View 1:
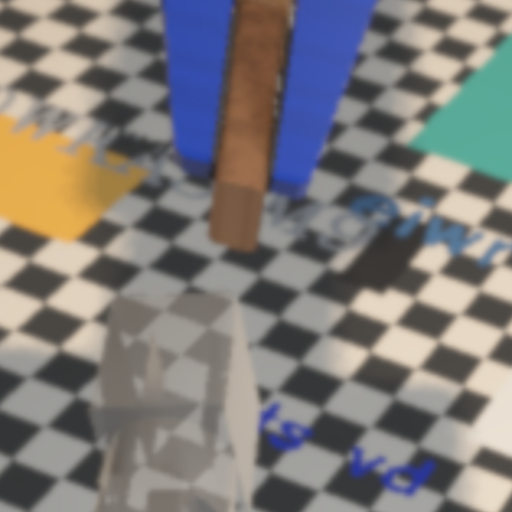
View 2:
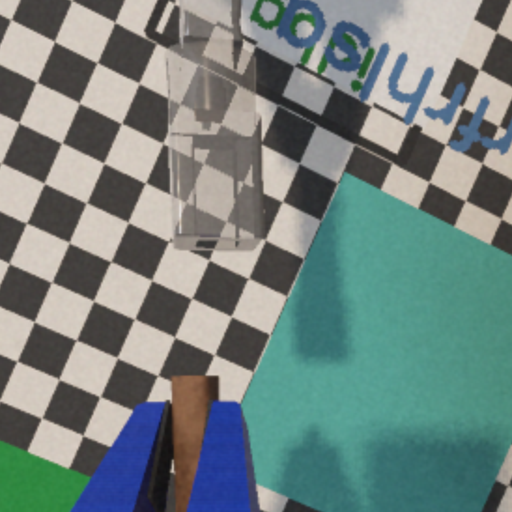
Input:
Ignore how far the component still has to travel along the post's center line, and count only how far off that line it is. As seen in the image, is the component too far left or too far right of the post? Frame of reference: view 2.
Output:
Too far right
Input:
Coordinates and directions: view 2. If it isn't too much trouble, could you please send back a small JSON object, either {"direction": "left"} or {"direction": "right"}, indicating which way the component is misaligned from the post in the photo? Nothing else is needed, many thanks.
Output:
{"direction": "right"}
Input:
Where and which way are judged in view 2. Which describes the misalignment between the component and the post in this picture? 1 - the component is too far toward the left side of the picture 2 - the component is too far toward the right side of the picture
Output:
2
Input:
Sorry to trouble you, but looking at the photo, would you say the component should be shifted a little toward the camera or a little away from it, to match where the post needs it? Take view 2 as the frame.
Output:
toward
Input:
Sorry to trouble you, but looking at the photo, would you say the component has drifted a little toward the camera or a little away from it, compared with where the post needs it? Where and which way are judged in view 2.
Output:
away
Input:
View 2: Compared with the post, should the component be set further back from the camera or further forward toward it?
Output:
Further forward
